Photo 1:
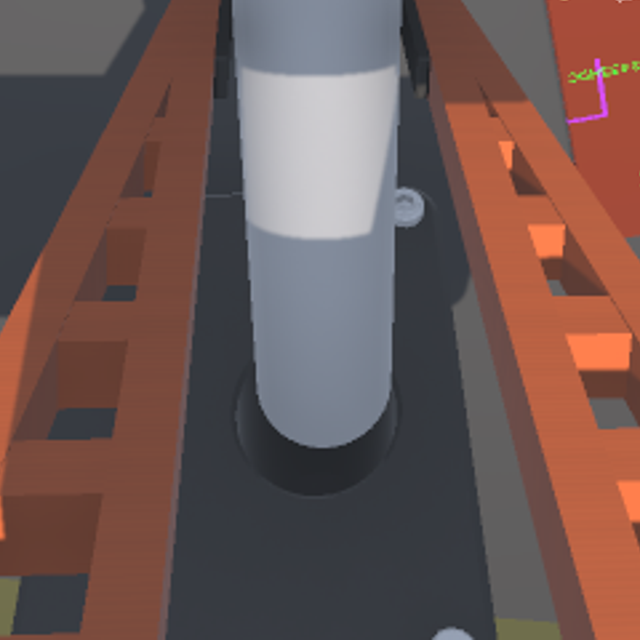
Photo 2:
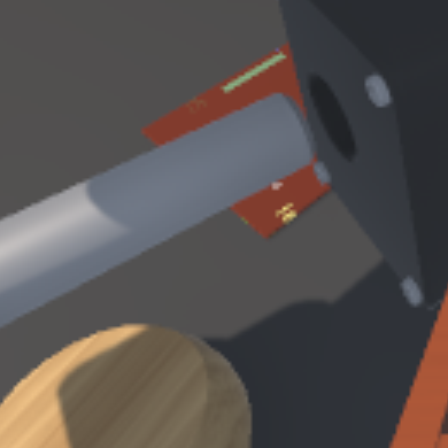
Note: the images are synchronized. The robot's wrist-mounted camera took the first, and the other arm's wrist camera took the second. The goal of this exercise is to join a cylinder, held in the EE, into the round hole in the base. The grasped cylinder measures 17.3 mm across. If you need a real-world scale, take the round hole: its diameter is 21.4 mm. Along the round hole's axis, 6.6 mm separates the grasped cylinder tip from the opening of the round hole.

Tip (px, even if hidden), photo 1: (324,386)
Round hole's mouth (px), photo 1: (316,407)
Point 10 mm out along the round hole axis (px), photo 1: (315,361)
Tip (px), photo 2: (301,124)
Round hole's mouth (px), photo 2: (331,117)
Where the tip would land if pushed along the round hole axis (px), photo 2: (328,110)
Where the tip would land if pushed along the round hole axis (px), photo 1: (324,416)
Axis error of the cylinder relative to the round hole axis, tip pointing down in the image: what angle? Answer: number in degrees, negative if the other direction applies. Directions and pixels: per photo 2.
0
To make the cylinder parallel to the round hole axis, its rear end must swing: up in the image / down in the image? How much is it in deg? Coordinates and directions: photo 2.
0 degrees
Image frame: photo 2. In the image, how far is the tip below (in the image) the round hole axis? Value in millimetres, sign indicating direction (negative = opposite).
-1.6
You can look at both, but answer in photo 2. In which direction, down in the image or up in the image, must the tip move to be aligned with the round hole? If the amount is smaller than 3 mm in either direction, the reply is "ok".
ok
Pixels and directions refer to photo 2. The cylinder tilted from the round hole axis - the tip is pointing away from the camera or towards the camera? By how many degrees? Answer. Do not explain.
0 degrees
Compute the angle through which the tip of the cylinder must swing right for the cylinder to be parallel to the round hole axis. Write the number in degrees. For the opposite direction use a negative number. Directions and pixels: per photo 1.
0
